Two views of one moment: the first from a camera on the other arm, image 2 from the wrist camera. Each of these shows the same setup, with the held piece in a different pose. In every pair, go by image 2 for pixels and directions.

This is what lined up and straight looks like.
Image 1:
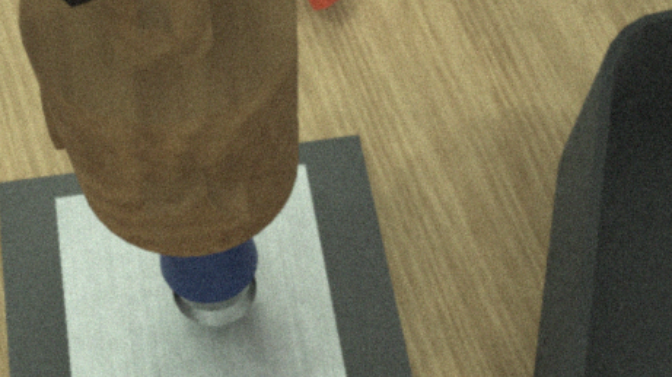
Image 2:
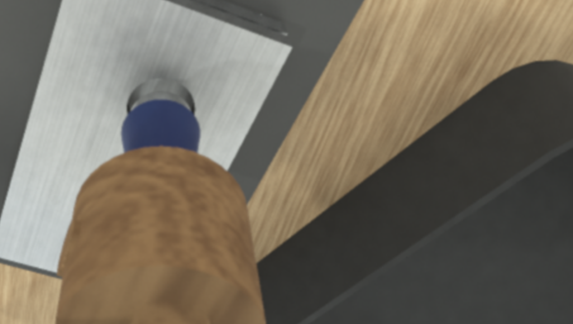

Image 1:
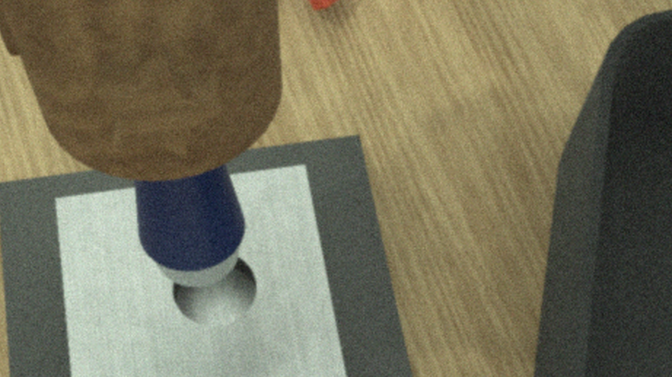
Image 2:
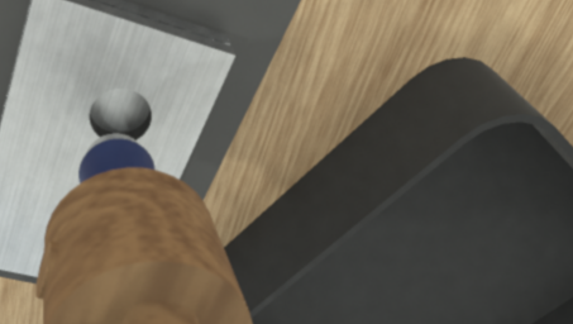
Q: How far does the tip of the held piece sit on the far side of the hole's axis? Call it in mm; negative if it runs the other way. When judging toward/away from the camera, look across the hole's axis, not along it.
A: 1.8
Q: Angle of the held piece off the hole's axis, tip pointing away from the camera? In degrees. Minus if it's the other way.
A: 6.9

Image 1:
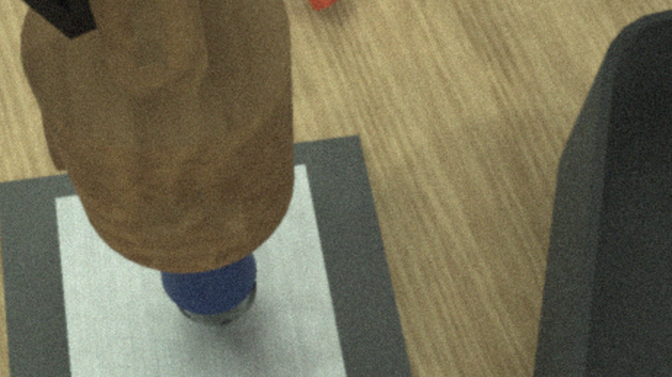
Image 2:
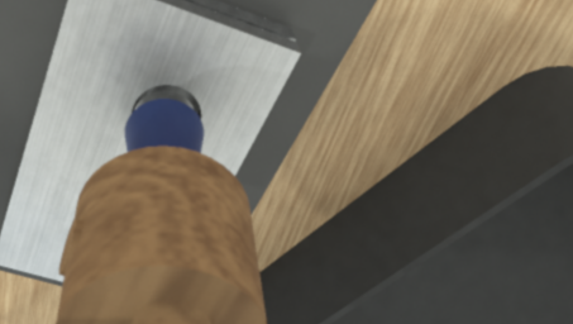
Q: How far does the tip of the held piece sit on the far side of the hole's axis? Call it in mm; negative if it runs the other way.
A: 0.2
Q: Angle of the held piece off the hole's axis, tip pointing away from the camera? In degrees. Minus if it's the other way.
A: -0.1
